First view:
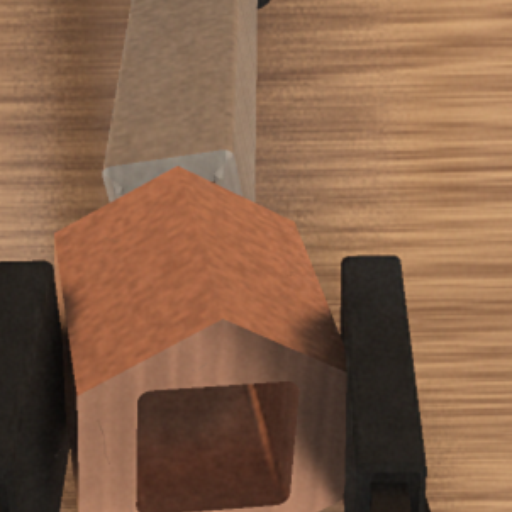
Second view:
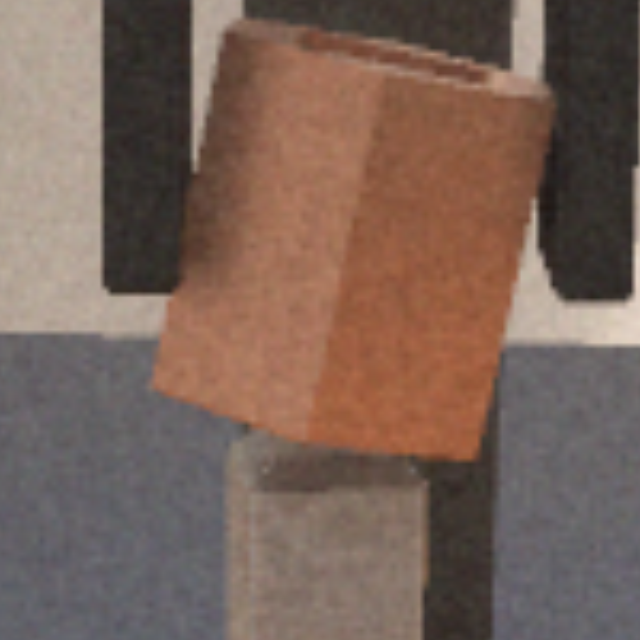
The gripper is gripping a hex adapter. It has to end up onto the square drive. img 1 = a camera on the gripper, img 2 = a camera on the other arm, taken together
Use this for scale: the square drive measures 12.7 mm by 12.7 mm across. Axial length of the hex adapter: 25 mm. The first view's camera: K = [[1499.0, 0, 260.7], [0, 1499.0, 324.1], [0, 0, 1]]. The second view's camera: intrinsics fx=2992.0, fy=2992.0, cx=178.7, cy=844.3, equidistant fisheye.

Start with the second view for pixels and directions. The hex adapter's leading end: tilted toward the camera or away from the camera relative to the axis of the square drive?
Toward
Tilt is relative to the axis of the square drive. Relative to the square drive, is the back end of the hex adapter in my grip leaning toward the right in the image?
Yes
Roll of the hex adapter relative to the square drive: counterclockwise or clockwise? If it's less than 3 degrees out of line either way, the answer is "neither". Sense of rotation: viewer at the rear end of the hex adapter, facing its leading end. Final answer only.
Clockwise
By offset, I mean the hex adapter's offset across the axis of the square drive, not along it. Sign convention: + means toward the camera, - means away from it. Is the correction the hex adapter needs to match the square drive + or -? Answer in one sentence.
The correction is -.
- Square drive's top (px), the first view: [178, 225]
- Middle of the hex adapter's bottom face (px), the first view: [173, 284]
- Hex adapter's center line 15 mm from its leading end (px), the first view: [197, 377]
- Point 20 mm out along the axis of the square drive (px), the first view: [167, 355]
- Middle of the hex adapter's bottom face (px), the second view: [319, 407]
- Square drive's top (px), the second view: [326, 440]
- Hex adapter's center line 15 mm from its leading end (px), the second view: [364, 199]
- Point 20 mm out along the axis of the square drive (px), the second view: [331, 163]
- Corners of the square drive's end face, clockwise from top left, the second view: [244, 423], [386, 421], [411, 457], [263, 460]
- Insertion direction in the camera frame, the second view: [0.00, 0.93, 0.38]
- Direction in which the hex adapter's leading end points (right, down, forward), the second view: [-0.19, 0.92, 0.35]
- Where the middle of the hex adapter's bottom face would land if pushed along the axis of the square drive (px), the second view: [318, 455]
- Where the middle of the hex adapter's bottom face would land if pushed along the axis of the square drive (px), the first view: [175, 263]
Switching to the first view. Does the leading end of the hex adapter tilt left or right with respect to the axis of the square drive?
Left
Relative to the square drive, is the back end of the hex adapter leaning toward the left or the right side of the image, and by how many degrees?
Toward the right side, 11 degrees
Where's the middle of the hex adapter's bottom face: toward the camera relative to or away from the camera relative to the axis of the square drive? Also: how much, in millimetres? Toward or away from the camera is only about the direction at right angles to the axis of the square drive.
4 mm away
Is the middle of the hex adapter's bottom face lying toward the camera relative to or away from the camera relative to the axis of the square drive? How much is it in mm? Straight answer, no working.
4 mm away
